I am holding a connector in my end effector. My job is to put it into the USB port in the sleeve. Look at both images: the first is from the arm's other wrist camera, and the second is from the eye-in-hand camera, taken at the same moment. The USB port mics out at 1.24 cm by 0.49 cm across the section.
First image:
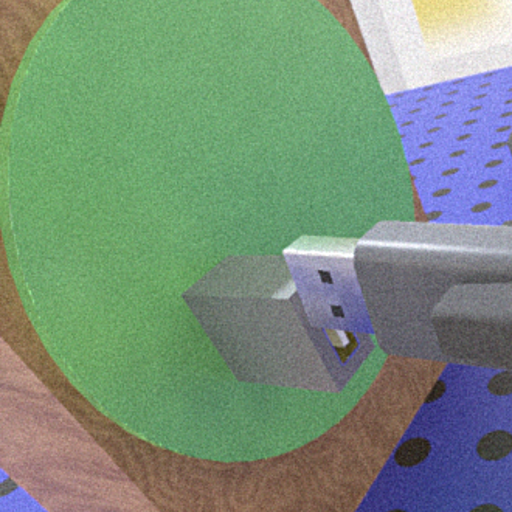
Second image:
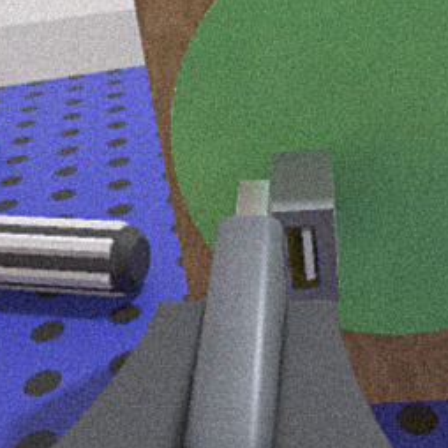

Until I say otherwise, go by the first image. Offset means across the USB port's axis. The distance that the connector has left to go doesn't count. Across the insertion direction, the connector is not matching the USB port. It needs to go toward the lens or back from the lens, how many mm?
Back from the lens, 13 mm.

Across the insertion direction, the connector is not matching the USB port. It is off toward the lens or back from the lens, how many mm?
Toward the lens, 13 mm.

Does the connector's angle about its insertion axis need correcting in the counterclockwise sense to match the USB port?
Yes.

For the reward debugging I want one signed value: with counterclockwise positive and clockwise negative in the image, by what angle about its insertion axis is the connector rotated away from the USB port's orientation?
-4°

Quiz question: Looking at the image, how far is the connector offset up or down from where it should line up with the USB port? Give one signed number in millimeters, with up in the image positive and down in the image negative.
+6 mm

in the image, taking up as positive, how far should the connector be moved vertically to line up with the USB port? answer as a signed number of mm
-6 mm

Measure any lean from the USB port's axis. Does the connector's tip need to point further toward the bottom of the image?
Yes

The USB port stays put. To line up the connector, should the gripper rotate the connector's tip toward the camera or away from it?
Rotate the tip 4° away from the camera.
